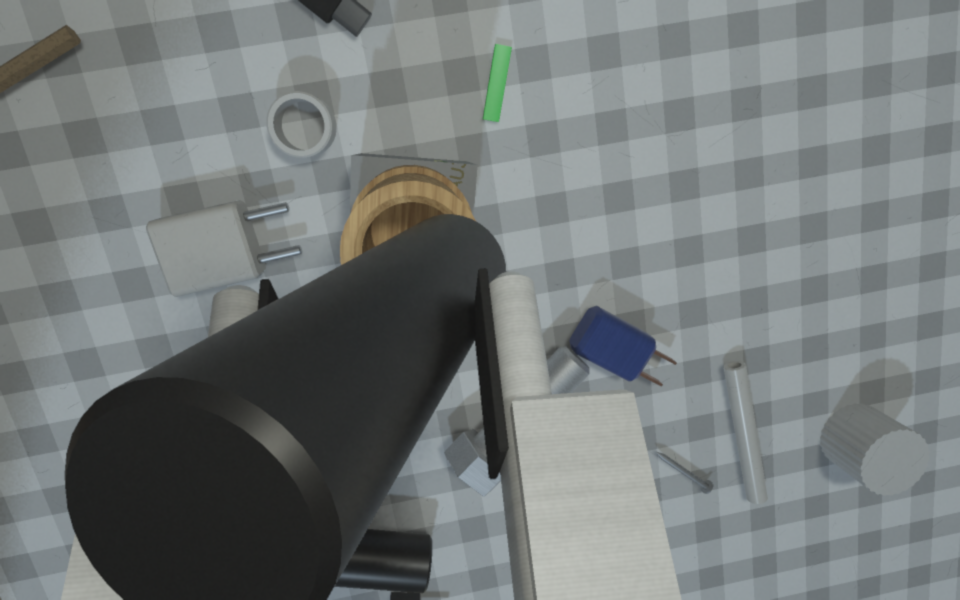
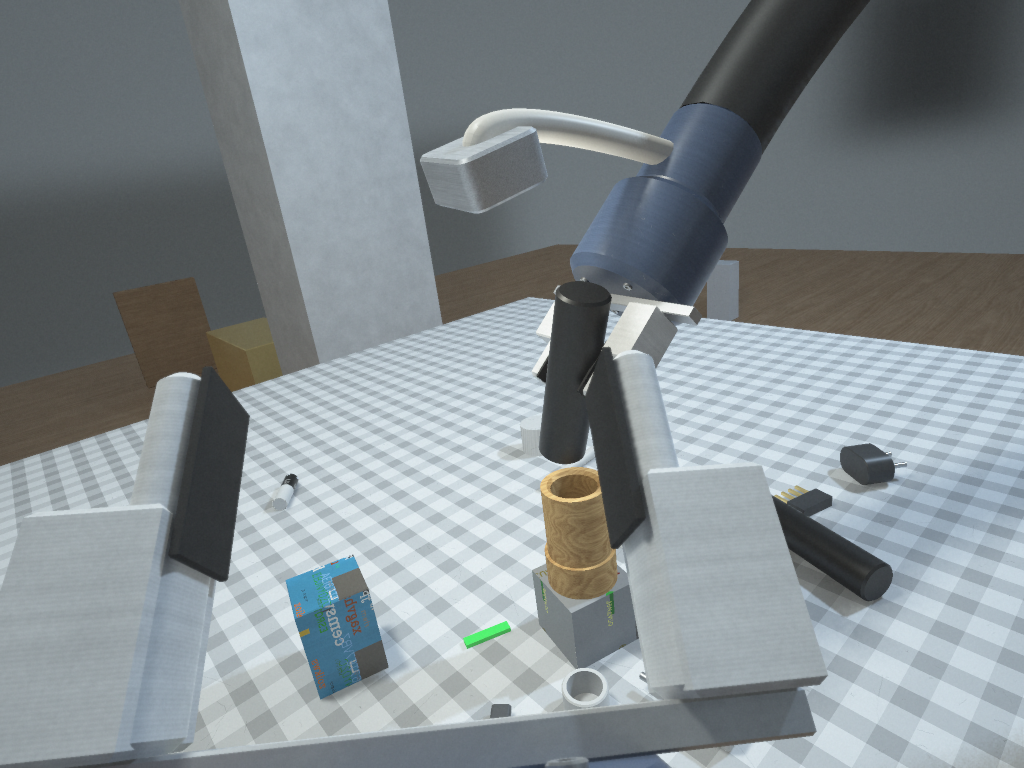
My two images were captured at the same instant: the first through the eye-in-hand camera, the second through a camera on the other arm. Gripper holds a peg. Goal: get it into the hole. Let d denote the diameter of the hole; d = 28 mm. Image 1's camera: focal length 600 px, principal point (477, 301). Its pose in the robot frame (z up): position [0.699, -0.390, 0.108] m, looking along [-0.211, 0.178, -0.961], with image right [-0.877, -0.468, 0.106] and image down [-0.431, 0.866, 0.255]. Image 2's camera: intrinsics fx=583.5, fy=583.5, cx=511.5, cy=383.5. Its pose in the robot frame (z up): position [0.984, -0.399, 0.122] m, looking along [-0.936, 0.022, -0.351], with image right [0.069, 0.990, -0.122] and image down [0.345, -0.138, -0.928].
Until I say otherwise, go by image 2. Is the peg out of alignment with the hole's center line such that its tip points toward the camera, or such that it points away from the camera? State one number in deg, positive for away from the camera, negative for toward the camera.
13

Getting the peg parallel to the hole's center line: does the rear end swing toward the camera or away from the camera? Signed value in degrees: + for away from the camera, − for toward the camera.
13

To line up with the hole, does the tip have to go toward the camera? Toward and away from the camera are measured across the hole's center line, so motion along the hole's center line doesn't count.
yes

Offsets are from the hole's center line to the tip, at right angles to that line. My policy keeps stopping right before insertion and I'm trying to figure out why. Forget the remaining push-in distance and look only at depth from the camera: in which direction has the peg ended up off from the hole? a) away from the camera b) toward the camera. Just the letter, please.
a

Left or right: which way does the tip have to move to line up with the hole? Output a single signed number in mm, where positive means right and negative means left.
5

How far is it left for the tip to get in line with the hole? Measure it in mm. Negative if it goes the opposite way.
-5

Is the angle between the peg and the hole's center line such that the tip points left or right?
left

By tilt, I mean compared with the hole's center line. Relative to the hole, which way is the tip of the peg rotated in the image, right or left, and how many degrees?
Left, 11 degrees

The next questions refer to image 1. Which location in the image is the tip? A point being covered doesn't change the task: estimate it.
(452, 268)

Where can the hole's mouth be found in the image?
(412, 253)

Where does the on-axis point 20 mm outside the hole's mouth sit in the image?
(412, 268)

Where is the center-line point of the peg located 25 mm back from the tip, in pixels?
(425, 295)

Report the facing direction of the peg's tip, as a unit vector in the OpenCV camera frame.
[0.19, -0.28, 0.94]

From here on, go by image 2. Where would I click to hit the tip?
(561, 450)

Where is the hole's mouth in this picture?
(573, 483)

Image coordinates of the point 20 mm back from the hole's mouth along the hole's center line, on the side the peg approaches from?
(570, 453)

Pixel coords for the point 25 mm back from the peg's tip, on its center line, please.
(566, 416)

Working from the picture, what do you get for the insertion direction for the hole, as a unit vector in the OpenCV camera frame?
[0.12, 0.93, 0.35]

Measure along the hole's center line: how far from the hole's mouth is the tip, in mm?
18 mm

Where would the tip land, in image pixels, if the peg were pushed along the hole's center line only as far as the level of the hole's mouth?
(564, 477)

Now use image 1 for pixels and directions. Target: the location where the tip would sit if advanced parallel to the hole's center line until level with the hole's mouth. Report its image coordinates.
(447, 255)

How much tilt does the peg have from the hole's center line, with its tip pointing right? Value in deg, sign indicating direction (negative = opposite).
17

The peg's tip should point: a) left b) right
a

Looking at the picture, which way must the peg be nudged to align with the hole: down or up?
Up

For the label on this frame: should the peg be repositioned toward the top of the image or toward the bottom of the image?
Top
